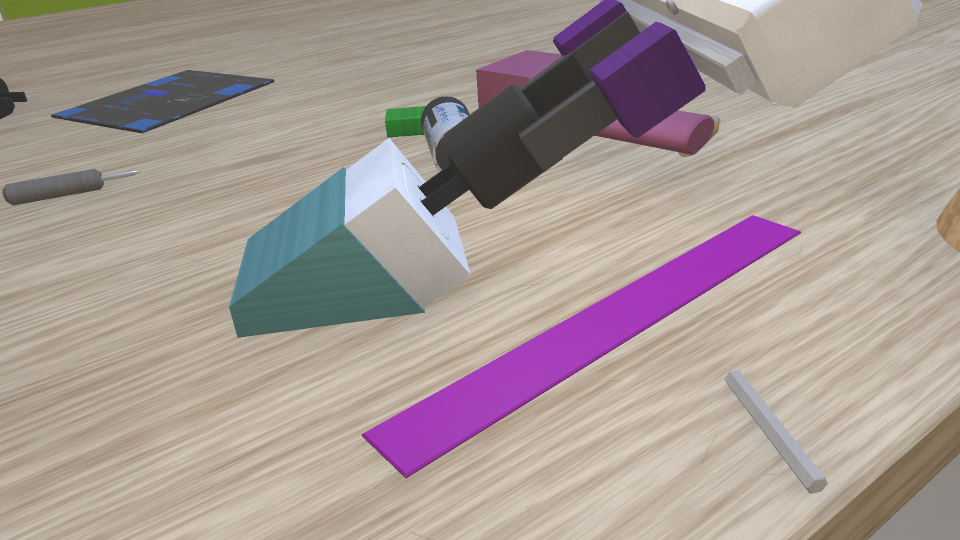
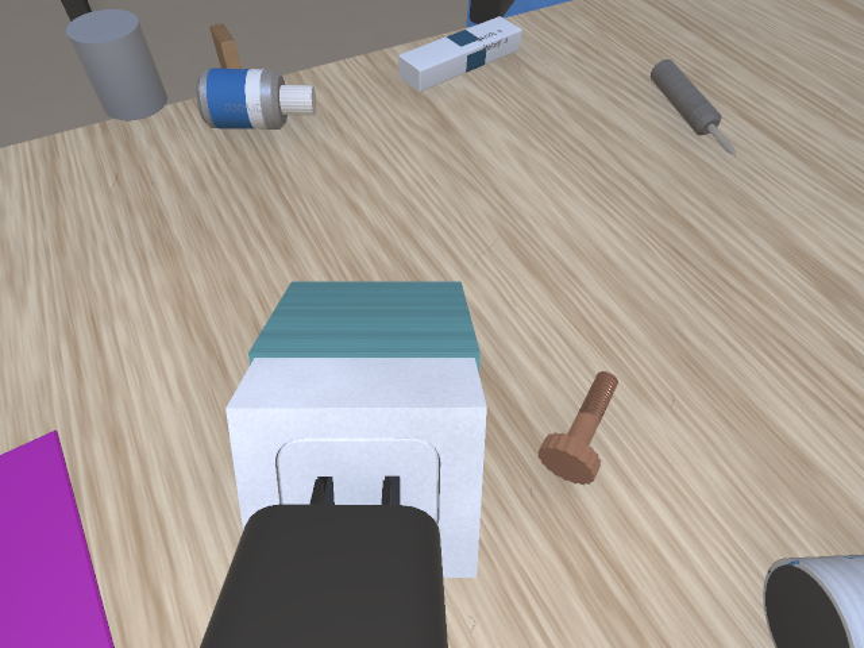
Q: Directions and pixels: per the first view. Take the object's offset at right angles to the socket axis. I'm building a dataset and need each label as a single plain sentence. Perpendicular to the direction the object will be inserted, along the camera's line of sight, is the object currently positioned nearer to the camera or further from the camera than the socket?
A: It is positioned nearer to the camera.
